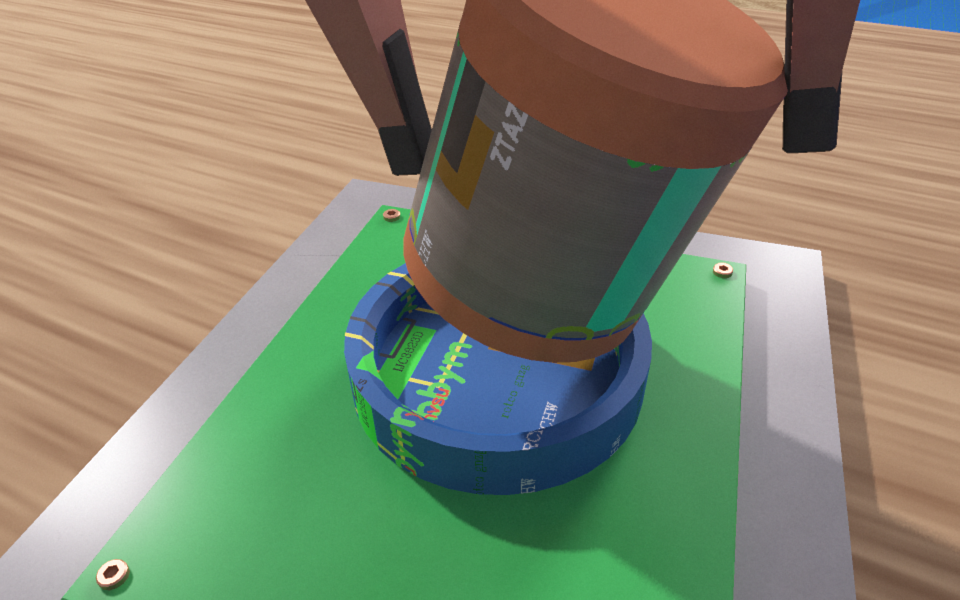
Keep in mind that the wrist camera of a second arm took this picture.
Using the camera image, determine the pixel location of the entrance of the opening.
(497, 328)
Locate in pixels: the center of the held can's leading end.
(521, 272)
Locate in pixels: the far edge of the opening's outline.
(499, 255)
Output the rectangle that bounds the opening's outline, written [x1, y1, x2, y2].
[372, 256, 623, 425]
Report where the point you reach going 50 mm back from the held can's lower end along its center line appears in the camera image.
(635, 13)
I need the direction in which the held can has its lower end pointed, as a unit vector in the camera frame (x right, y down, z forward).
[-0.27, 0.68, 0.68]
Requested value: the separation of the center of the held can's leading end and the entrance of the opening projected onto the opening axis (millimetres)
11.7 mm
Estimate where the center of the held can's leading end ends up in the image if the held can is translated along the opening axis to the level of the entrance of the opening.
(519, 320)
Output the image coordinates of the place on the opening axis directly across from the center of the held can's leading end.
(497, 281)
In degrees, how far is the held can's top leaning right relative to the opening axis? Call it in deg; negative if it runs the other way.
+17
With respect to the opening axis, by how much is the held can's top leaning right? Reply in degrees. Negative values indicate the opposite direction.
+17
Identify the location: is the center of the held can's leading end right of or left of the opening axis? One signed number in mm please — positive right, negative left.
+4.4
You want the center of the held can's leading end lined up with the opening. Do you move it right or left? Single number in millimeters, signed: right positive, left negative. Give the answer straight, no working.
-4.4
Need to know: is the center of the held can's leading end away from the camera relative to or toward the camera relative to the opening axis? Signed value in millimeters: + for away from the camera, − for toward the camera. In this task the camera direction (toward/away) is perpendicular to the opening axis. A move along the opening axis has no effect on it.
+2.7
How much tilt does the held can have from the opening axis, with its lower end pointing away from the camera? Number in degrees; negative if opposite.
+5
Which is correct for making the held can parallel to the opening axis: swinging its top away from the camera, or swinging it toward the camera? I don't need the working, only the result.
away
